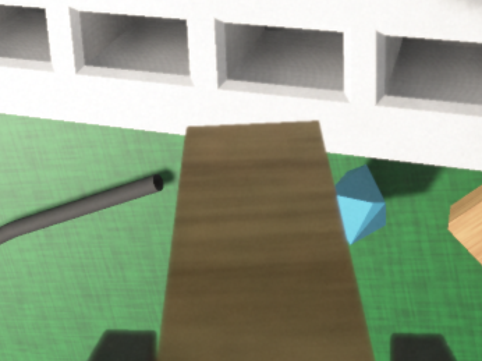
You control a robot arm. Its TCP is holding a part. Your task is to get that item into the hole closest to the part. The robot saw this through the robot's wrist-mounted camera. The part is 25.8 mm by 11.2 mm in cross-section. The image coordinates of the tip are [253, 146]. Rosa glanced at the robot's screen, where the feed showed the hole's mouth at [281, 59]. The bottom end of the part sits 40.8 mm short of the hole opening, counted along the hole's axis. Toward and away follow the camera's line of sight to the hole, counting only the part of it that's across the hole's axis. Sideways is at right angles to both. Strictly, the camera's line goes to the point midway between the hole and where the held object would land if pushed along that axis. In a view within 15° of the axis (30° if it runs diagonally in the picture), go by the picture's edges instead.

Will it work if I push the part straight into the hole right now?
No. Swing the part's back end 15° left and 12° away from the camera, pivoting on its tip. Move the part 4.7 mm left and 2.8 mm away from the camera. Then push it straight in.
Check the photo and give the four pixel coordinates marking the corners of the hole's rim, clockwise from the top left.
[221, 24], [342, 34], [342, 95], [224, 83]
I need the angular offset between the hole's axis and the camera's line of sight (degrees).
29°
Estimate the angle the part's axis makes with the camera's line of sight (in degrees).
28°
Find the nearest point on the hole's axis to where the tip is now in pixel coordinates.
[227, 143]
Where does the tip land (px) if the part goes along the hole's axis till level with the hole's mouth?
[303, 61]
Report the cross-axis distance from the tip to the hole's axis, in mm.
5.5 mm
